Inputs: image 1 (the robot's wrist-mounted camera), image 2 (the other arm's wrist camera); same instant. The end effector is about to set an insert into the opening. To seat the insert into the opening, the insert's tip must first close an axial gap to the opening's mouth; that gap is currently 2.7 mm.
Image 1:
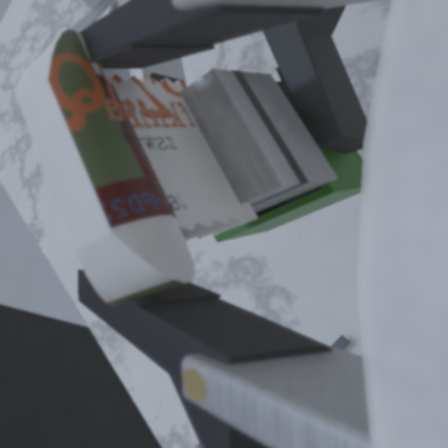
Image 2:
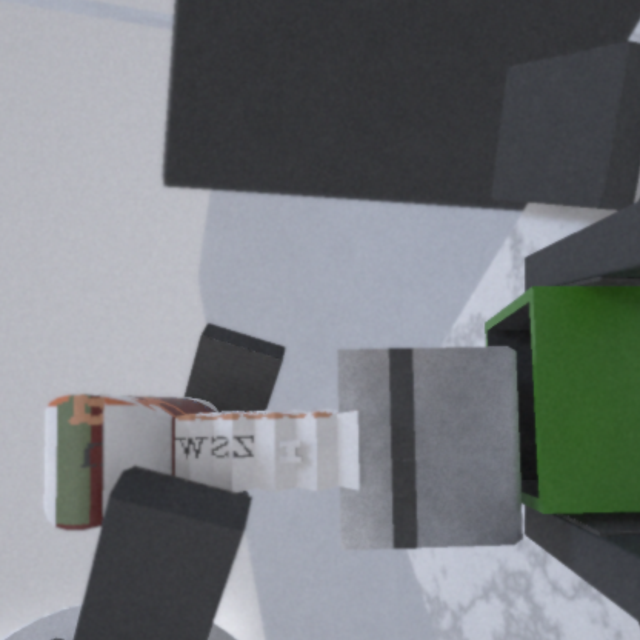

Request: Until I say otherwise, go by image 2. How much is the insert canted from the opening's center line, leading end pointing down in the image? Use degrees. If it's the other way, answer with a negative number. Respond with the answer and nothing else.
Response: -0.1
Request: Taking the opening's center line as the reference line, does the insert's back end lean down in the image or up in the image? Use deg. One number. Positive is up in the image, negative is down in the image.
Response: -0.1
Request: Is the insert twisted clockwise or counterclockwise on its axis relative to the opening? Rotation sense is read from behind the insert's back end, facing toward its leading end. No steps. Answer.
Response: clockwise
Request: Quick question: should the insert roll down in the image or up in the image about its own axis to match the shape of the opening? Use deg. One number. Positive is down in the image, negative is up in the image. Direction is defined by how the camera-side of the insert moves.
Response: -2.0
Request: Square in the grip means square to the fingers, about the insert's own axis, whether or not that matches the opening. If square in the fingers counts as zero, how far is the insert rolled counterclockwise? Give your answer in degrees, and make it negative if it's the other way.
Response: 28.0
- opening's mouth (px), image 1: [236, 164]
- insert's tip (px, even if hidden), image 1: [251, 151]
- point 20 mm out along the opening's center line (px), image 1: [196, 167]
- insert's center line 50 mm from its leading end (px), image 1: [134, 158]
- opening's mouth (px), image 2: [509, 401]
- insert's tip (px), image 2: [497, 438]
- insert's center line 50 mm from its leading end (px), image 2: [221, 445]
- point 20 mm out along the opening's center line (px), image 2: [401, 404]
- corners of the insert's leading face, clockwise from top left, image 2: [477, 363], [515, 351], [522, 538], [482, 507]
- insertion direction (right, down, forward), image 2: [1.00, -0.02, 0.03]
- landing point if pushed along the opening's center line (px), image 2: [511, 438]
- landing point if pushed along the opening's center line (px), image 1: [256, 151]
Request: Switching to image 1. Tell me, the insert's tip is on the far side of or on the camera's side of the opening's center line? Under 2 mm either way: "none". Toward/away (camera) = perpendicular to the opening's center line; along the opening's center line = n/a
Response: camera's side
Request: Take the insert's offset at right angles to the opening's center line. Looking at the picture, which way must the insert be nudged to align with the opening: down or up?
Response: Down
